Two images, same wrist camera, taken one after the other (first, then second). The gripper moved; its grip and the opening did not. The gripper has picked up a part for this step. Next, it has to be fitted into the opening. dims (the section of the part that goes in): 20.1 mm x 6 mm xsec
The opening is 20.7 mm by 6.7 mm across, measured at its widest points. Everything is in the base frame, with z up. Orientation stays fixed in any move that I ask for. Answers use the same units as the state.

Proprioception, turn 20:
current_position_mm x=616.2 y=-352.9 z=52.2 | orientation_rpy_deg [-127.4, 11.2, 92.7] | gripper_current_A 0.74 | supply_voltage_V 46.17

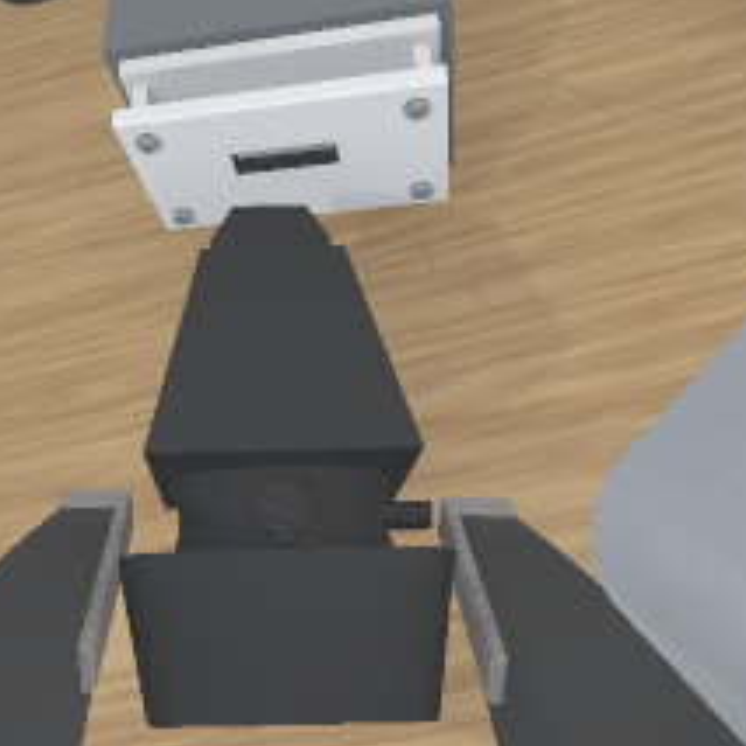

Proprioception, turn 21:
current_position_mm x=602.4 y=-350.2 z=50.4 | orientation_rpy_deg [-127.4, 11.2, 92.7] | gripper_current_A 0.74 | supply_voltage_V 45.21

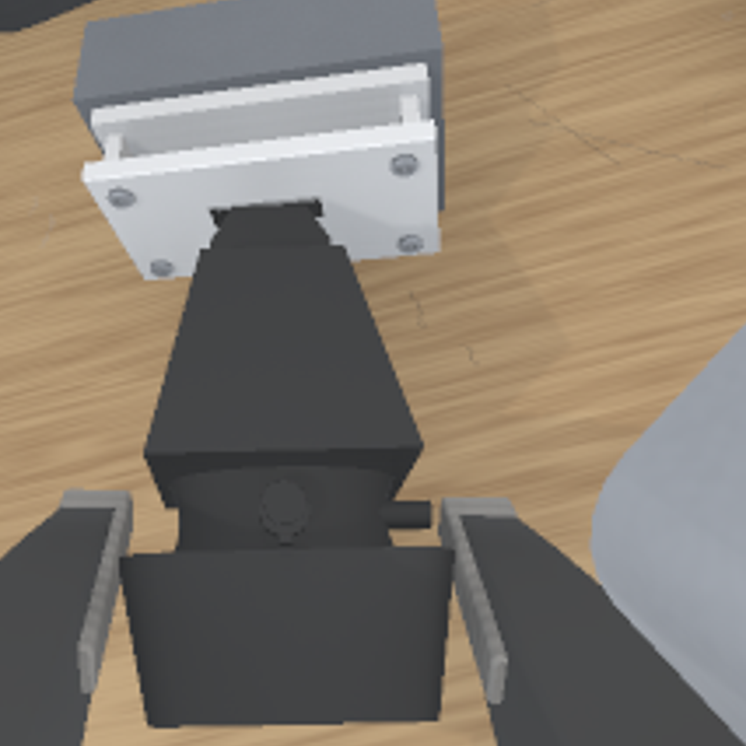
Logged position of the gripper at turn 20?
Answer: x=616.2 y=-352.9 z=52.2
